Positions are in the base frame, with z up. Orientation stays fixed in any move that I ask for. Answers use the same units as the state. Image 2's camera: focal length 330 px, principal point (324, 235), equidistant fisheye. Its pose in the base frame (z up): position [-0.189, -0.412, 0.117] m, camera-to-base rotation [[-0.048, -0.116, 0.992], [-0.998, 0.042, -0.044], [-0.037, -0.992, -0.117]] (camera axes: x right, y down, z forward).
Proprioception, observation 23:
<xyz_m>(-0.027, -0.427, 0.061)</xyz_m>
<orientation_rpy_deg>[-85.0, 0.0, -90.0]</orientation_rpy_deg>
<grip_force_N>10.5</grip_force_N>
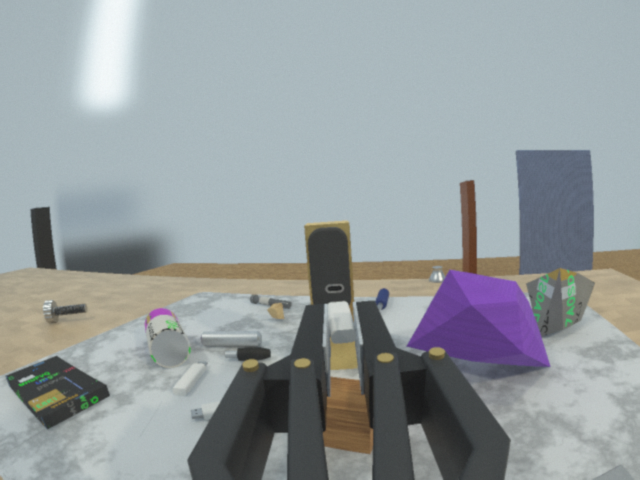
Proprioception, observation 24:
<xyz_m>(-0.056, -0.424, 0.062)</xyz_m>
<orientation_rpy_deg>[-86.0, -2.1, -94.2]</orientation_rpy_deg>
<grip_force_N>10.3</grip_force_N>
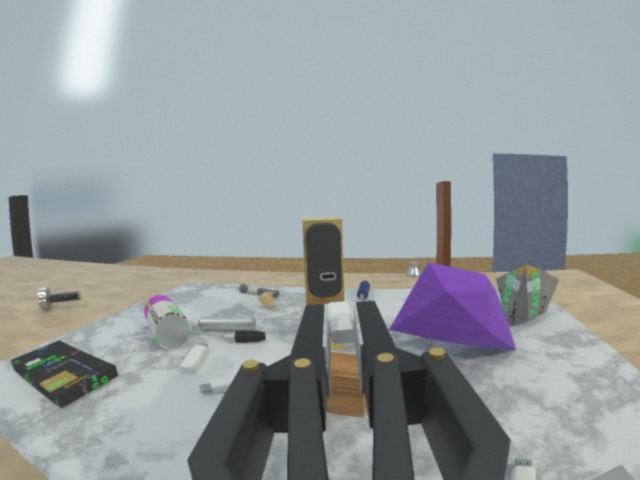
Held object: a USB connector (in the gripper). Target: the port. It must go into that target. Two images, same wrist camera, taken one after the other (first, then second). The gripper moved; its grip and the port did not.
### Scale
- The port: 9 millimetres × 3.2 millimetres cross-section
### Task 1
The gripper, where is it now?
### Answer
(-0.056, -0.424, 0.062)

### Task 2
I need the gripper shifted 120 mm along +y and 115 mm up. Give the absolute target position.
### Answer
(-0.056, -0.304, 0.177)
